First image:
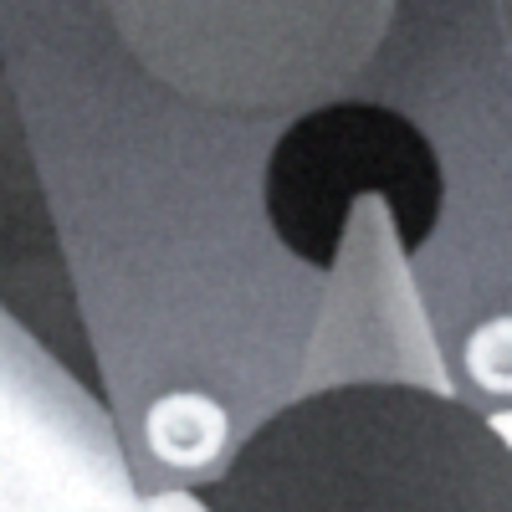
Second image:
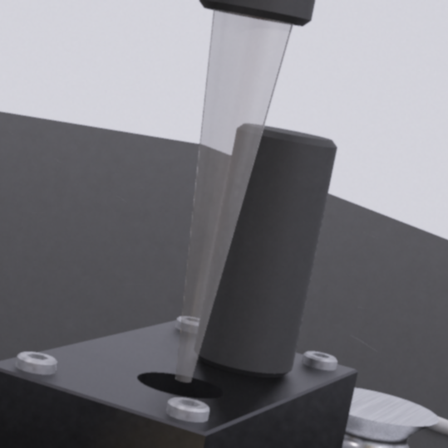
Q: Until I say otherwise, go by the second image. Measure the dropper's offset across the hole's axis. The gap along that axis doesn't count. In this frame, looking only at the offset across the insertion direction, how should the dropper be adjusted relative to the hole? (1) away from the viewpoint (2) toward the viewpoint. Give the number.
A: 1
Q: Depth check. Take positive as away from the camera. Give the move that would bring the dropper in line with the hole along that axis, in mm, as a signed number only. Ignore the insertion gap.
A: +1.5
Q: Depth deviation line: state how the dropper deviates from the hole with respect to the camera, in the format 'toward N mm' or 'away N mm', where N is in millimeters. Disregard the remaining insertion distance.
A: toward 1.5 mm
